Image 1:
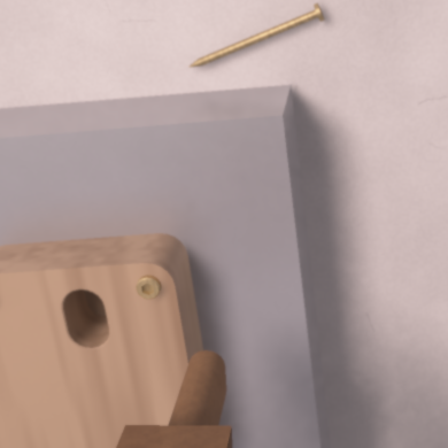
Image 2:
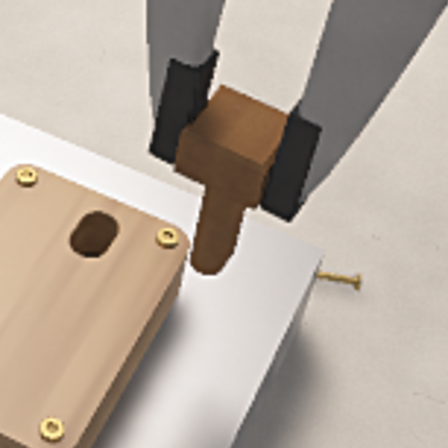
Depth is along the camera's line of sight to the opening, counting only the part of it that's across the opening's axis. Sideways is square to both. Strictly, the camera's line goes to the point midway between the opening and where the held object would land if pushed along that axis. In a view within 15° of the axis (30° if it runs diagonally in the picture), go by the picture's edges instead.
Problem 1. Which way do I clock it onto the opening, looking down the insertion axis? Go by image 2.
Counterclockwise
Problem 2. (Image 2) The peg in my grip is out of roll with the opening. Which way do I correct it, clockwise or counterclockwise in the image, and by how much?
Counterclockwise, by 5°.
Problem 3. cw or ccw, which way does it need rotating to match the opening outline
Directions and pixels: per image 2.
ccw
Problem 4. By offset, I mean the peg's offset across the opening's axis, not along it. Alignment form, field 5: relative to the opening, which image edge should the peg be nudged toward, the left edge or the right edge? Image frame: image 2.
Left edge
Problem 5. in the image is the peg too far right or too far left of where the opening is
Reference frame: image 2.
too far right
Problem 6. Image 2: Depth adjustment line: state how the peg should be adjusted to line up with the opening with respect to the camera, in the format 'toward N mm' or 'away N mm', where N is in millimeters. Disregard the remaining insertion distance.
away 13.4 mm
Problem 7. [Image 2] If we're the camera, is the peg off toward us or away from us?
toward us
